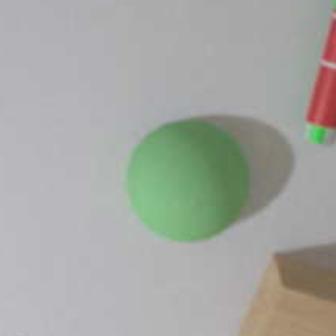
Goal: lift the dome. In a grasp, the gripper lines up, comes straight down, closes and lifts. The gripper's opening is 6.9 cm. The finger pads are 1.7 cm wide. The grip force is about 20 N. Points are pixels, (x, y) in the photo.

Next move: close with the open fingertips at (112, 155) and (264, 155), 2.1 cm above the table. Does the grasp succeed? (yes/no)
no
